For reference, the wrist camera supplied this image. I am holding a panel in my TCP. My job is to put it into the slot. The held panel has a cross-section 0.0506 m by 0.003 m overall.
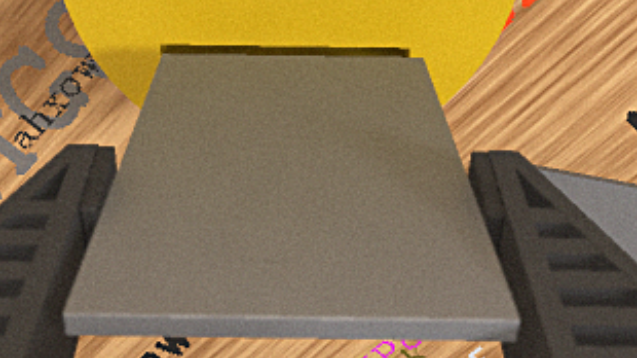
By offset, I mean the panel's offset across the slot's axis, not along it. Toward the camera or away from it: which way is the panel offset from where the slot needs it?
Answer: Toward
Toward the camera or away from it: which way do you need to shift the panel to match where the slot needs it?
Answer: Away
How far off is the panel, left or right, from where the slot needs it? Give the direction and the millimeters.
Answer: 1.6 mm right
